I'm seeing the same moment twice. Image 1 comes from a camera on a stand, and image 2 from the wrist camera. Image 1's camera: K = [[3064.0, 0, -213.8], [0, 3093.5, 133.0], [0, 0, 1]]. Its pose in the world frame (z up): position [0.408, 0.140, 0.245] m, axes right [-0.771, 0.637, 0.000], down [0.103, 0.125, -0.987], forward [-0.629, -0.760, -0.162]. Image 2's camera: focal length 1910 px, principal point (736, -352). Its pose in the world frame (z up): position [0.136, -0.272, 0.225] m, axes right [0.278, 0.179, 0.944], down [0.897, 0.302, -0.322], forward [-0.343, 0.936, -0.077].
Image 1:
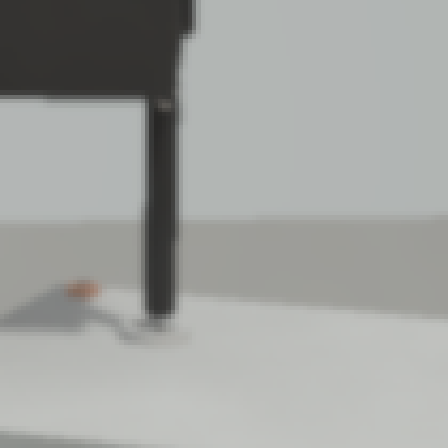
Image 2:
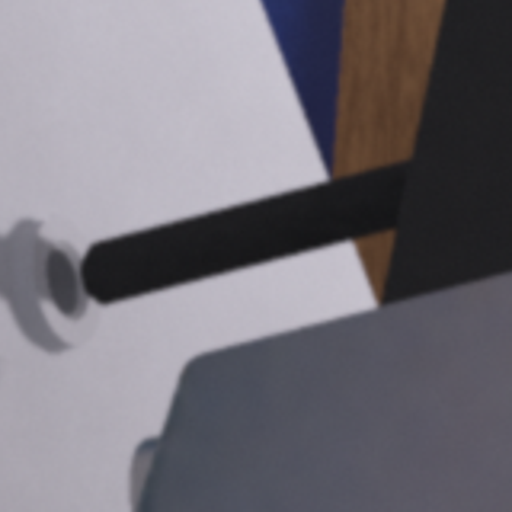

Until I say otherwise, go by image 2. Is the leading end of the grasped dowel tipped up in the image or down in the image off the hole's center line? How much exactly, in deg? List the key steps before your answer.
Leading end at (90, 276)
20 mm back along its center line: (349, 207)
If it were straight, that would be at (343, 194)
The difference has a component of 14.7 px down in the image
At about 14.12 px/mm, that's 14.7 / 14.12 = 1.0 mm
Its tail end leans asin(1.0 / 20) = 3° that way, so its leading end points up in the image
Final answer: Up, 3°
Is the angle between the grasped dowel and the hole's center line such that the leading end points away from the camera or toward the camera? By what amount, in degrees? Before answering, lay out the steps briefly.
If it were straight, the grasped dowel would be seen about 63° from end-on
It's seen about 65° from end-on
Its tail end leans 65 - 63 = 2° away from the camera, so its leading end points toward the camera
Final answer: Toward, 2°
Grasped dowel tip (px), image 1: (159, 316)
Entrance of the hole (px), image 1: (156, 325)
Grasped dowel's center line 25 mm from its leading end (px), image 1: (162, 131)
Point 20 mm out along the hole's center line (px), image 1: (159, 176)
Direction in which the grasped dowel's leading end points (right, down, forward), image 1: [0.01, 0.98, 0.22]
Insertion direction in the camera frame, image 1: [0.00, 0.99, 0.16]
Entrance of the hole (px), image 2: (68, 280)
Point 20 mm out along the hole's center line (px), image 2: (322, 198)
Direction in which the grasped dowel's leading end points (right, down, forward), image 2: [-0.96, 0.27, 0.06]
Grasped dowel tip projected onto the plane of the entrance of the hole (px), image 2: (72, 281)
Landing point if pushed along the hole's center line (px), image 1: (159, 326)
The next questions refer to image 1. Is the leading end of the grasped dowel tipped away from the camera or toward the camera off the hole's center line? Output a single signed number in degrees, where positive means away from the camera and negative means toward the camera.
+4
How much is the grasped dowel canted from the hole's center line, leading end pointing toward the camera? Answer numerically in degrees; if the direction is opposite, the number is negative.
-4
